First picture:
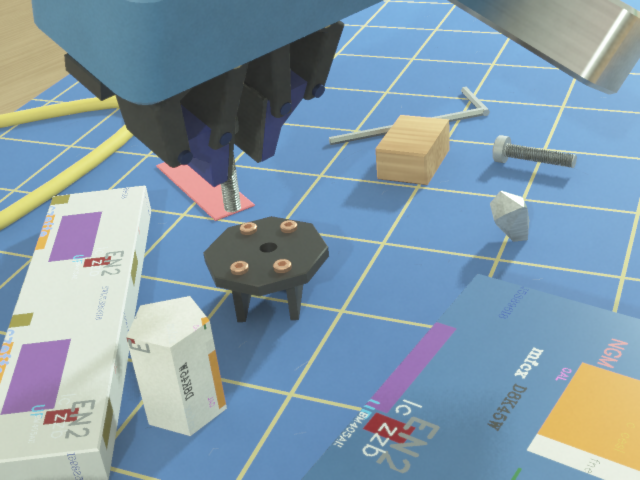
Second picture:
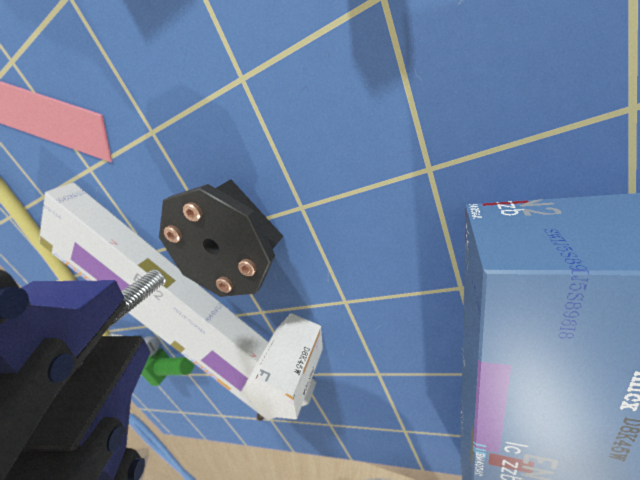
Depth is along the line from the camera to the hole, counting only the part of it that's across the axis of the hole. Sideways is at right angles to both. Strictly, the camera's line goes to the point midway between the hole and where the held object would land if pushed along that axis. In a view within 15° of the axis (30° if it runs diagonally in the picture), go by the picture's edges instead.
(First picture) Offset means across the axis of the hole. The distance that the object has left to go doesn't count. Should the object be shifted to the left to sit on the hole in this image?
No

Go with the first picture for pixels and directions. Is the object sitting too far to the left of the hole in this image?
Yes

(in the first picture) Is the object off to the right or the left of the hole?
It's off to the left.

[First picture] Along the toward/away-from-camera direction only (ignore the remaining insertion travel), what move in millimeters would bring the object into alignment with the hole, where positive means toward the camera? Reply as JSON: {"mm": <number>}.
{"mm": 5.8}

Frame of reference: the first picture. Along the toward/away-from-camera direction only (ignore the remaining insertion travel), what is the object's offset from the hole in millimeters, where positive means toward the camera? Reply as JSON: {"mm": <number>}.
{"mm": -5.8}

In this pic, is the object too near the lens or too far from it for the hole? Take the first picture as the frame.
Too far
